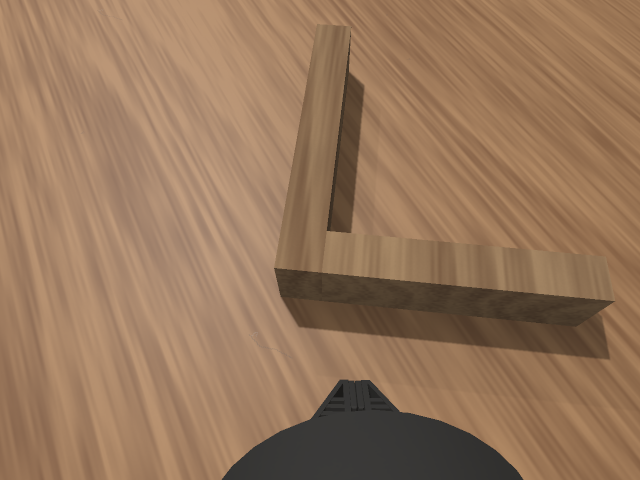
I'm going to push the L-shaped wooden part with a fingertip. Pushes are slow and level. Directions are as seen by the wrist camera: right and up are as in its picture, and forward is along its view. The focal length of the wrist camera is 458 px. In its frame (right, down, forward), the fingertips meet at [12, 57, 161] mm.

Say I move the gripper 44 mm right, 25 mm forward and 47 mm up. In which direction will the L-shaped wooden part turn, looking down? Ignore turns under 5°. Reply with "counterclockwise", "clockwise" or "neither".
counterclockwise
